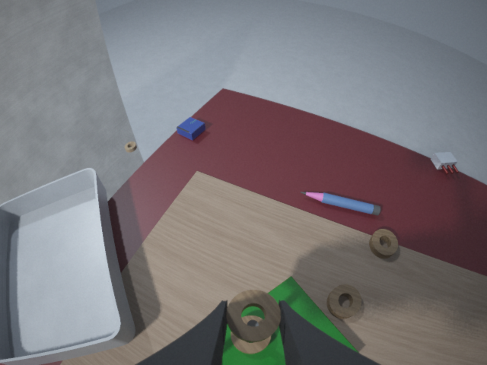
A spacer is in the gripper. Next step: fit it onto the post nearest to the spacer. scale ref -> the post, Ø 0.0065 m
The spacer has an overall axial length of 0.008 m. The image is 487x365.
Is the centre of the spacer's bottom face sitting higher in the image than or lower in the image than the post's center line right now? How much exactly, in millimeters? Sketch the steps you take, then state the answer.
Bottom at [252, 317], post at [252, 325]
Gap along the axis ≈ 3.0 mm
Pushed straight on, it lands at [252, 318]
Its miss has a component of 6.6 px up in the image
Scale that way ≈ 1.66 px/mm
Offset = 6.6 / 1.66 = 4.0 mm
Final answer: 4.0 mm higher
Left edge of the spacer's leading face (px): [226, 317]
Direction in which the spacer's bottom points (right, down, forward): [-0.03, 0.65, 0.76]
